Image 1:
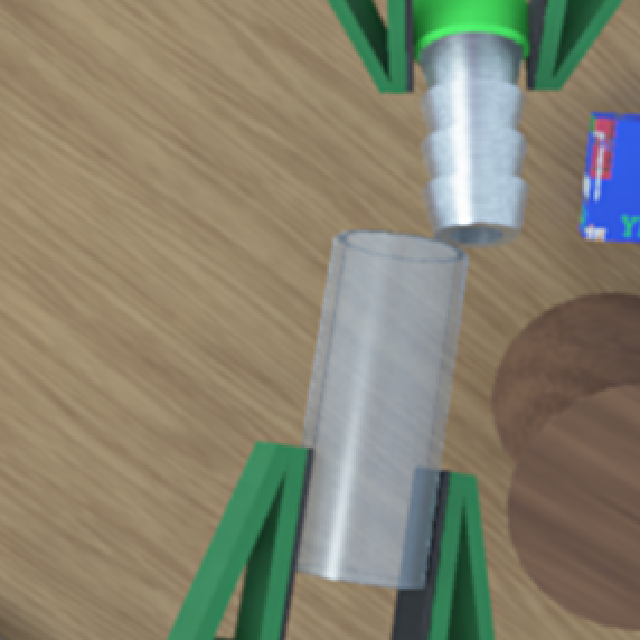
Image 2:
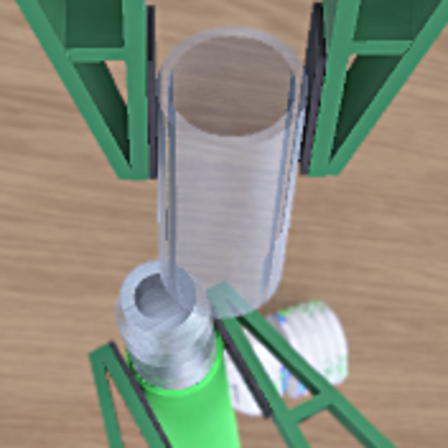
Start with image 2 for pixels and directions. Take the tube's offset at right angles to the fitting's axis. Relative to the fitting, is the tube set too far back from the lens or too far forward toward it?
Too far back from the lens, 2 mm.

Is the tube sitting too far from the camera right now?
Yes

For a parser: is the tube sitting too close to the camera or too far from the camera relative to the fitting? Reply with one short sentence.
It is too far from the camera.

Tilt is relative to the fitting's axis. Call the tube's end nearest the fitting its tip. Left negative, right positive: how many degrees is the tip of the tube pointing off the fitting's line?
-7°

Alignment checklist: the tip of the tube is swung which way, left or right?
left

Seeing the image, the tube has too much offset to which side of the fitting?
The right

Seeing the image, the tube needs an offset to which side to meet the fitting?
The left

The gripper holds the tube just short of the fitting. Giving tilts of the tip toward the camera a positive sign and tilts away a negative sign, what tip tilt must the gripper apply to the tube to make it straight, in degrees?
-8°

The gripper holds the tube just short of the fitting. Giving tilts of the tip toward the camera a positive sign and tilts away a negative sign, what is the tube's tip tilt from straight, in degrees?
+8°

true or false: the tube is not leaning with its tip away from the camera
true
